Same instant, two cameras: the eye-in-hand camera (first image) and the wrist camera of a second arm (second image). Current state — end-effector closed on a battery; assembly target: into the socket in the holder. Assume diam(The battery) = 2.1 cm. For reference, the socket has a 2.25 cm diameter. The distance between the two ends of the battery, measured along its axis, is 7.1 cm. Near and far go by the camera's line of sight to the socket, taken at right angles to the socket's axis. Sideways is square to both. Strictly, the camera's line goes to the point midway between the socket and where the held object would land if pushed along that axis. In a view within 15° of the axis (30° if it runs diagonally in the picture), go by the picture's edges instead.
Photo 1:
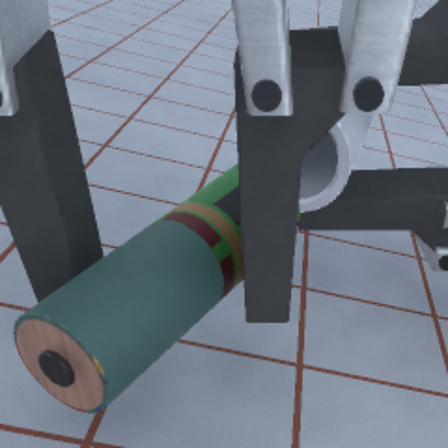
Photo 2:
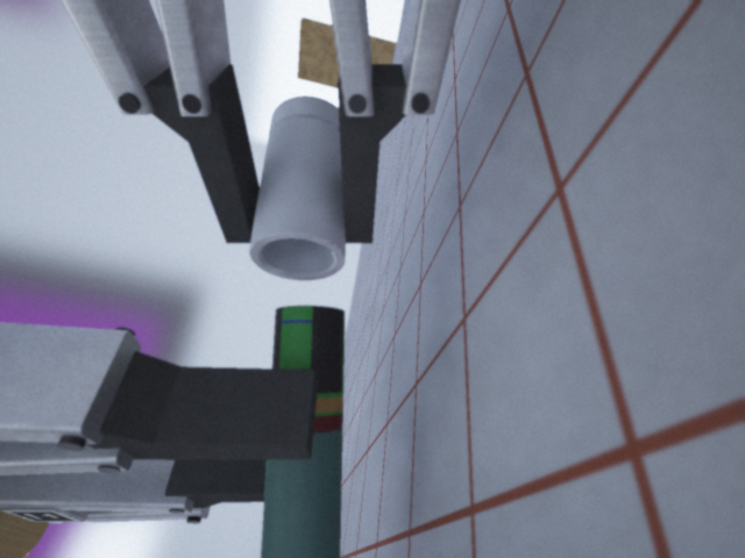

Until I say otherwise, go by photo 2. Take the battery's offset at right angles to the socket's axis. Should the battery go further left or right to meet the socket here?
left

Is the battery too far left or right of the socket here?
right

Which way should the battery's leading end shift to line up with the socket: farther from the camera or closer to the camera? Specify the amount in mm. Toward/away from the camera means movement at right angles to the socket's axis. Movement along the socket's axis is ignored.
closer, 3 mm

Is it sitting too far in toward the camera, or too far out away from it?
Too far out away from it

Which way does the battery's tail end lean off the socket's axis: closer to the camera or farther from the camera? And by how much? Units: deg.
farther, 14 degrees
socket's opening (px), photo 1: (293, 159)
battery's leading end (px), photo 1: (262, 201)
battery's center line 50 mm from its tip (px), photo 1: (132, 307)
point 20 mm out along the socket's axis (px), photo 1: (273, 194)
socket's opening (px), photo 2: (298, 259)
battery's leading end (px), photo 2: (310, 310)
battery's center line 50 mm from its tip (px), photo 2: (303, 489)
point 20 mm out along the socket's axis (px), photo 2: (292, 319)
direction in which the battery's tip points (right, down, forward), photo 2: [0.00, -0.97, 0.22]
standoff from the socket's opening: 15 mm
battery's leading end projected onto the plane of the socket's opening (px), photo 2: (314, 265)
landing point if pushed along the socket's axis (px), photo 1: (278, 174)
